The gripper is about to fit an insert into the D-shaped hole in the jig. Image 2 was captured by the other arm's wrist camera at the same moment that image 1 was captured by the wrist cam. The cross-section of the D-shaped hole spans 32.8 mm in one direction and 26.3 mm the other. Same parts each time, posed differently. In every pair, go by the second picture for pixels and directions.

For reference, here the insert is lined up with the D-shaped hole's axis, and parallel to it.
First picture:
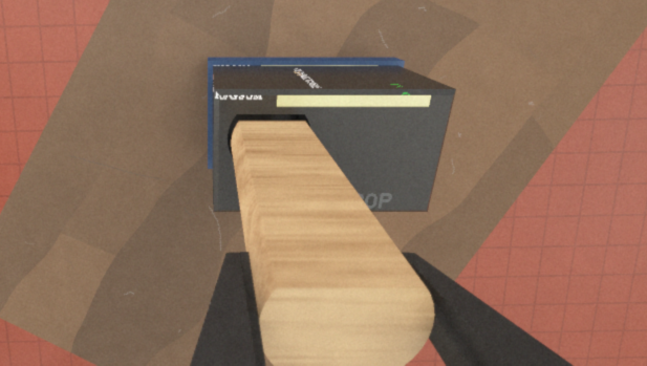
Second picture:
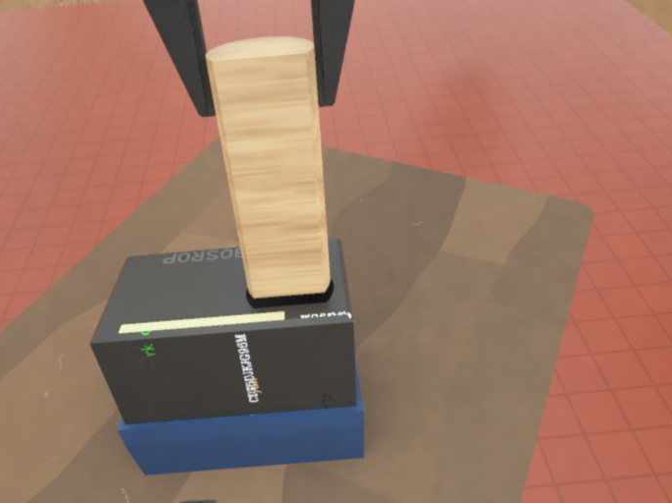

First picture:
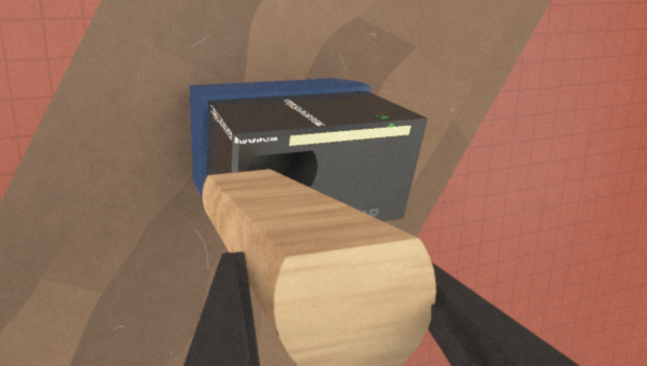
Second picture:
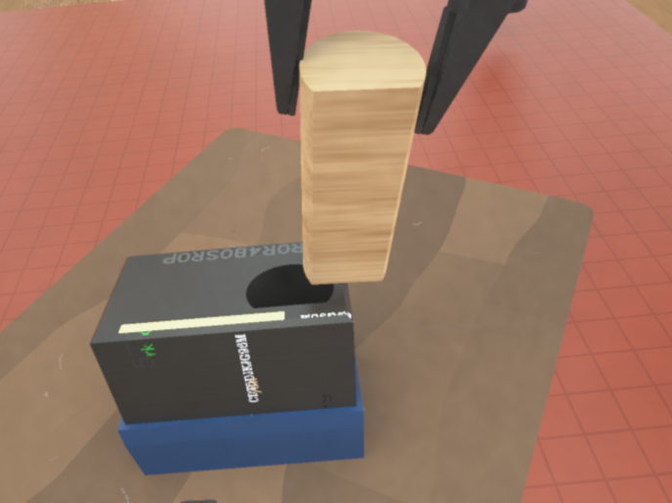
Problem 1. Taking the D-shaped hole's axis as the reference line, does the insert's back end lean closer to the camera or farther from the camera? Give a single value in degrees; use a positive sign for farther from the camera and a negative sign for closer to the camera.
-20
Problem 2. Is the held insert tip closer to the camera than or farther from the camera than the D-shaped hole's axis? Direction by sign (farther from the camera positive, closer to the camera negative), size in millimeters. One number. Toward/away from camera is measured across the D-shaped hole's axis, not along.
1.6
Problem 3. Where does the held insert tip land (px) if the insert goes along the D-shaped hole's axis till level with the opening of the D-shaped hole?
(345, 281)

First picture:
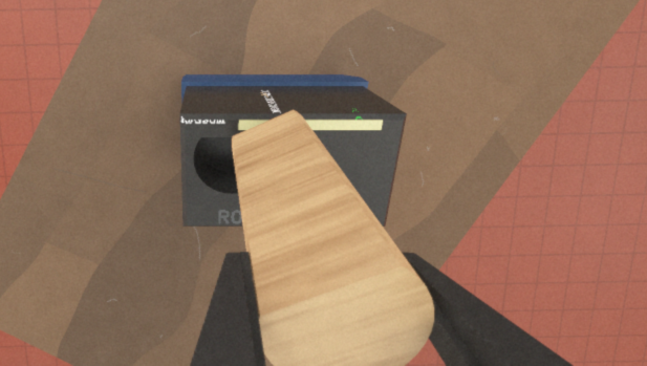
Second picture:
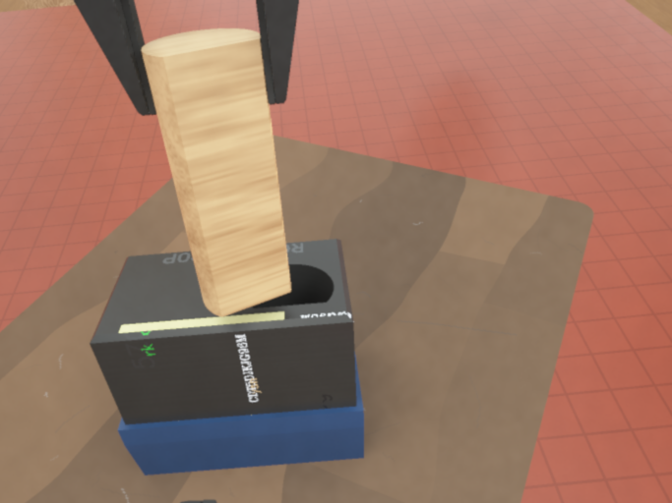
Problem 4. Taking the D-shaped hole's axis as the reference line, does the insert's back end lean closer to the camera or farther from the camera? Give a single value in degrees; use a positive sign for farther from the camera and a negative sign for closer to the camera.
0
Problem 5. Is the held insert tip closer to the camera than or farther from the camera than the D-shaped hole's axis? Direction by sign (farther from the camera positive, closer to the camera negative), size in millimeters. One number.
-10.1
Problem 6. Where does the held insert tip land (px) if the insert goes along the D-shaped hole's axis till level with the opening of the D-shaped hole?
(251, 312)

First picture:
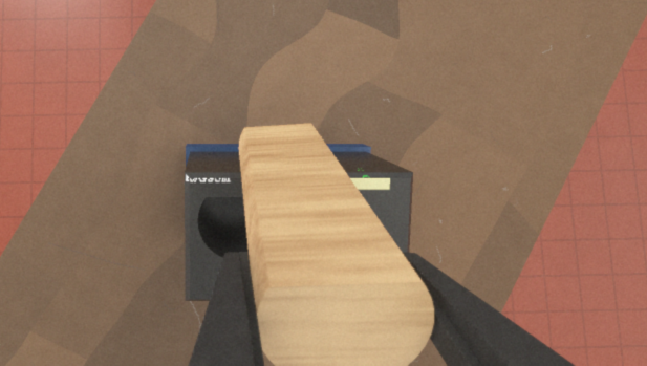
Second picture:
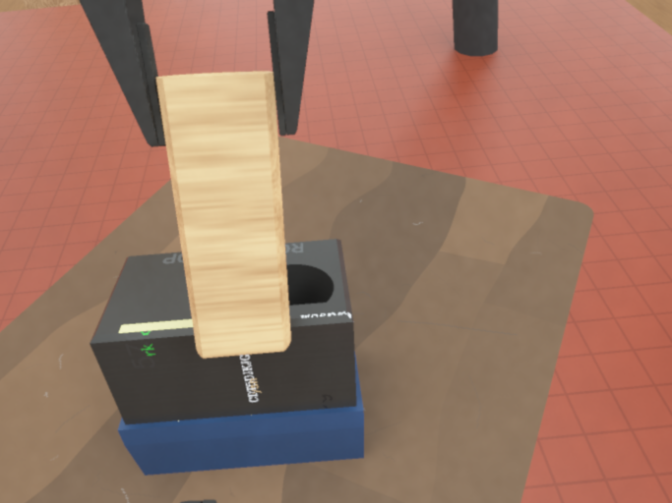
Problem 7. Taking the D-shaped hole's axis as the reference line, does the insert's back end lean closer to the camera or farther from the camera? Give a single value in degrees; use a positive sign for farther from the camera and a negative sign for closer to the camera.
12
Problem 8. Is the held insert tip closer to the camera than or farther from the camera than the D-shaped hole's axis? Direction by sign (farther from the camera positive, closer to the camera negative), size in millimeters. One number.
-28.8
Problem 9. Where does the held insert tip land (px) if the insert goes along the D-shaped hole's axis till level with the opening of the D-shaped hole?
(245, 348)

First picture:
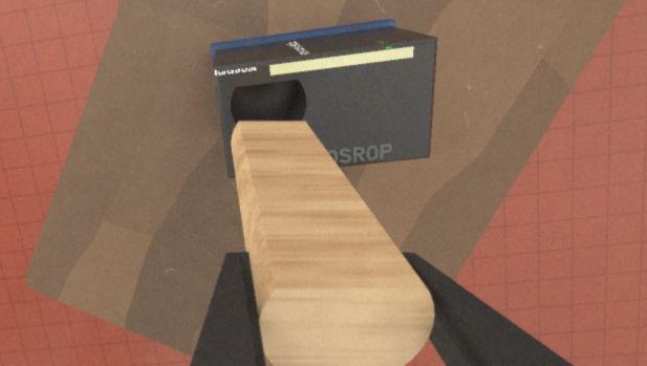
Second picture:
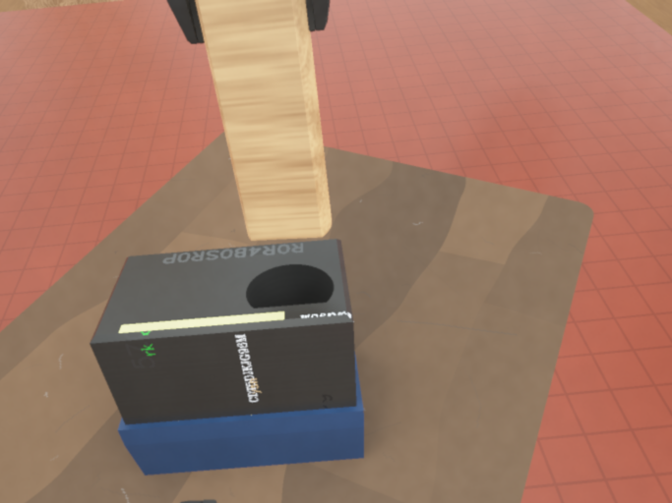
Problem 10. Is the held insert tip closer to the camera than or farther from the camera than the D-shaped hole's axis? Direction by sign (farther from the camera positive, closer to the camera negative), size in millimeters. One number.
7.0
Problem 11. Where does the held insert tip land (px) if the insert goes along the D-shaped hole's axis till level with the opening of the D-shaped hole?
(295, 277)
